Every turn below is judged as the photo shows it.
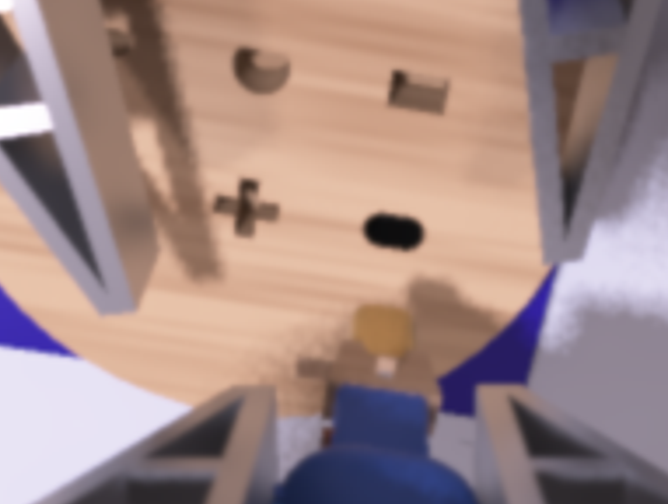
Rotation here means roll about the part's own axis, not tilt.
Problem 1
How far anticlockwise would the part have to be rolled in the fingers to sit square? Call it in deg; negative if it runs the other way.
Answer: 9
